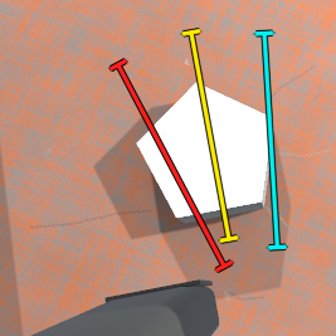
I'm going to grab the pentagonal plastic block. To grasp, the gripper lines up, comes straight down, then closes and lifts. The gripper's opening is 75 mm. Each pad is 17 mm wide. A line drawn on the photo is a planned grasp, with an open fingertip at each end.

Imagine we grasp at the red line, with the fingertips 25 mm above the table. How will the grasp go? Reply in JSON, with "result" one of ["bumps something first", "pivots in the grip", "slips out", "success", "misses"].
{"result": "misses"}
